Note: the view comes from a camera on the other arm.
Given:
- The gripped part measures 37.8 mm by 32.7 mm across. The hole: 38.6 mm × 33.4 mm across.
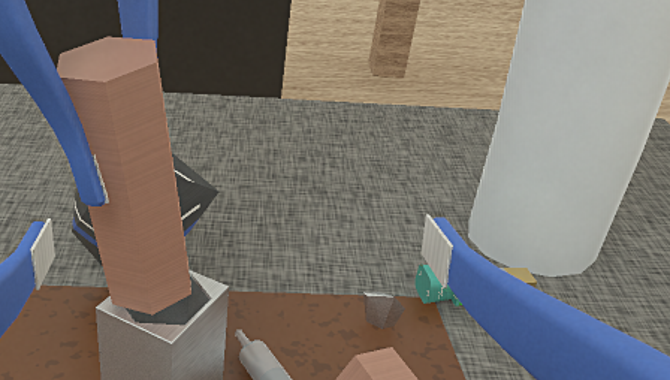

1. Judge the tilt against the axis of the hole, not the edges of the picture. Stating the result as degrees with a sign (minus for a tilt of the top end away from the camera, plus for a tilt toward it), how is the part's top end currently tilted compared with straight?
+2°
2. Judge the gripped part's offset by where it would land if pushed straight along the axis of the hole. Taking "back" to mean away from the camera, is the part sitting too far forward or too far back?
too far back
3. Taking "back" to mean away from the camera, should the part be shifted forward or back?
forward
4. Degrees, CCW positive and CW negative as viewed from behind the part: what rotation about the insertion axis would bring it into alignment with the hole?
23°
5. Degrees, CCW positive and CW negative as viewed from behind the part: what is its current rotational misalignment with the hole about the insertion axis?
-23°
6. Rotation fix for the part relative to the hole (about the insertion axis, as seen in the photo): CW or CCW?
CCW
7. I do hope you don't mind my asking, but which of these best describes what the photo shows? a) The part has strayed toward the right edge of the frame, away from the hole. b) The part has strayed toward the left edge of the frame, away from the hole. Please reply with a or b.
b
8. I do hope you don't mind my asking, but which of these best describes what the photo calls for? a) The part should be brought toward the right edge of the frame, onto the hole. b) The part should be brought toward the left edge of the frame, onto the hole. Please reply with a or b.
a
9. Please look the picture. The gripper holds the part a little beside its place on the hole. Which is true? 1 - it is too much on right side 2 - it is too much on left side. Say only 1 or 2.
2
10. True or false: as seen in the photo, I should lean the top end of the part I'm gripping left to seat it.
False
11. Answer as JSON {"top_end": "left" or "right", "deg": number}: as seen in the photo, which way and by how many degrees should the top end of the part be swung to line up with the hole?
{"top_end": "right", "deg": 8}
